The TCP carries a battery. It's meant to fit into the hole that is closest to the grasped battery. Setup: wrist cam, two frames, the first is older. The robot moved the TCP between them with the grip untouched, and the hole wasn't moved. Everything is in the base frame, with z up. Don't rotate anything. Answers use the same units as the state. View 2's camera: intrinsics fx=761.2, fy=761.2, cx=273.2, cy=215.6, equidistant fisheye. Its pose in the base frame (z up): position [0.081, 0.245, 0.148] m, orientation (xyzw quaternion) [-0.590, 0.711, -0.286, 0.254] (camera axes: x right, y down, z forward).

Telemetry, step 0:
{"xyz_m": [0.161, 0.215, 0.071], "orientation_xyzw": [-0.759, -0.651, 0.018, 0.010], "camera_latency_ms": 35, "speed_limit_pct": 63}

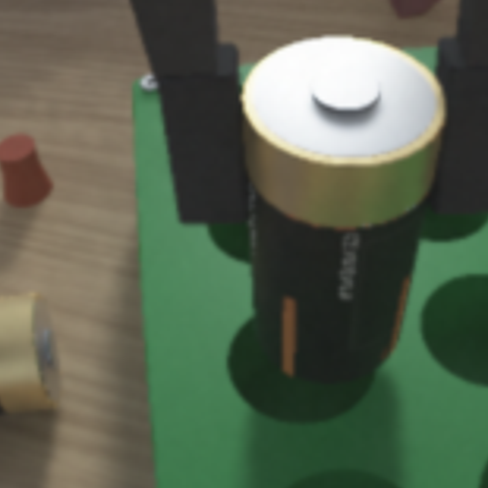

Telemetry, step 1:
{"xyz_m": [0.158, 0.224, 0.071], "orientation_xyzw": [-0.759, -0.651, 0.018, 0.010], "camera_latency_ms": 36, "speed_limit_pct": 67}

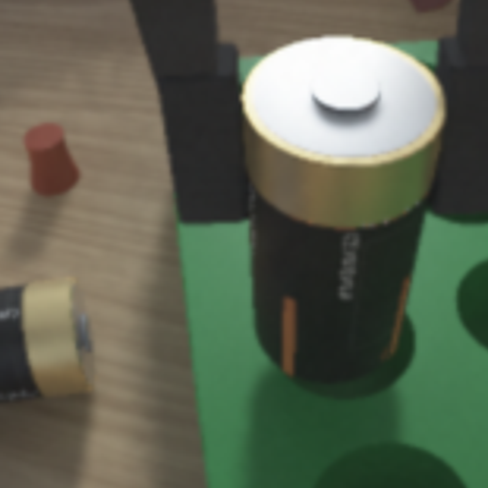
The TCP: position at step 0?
[0.161, 0.215, 0.071]

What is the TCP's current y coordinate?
0.224 m
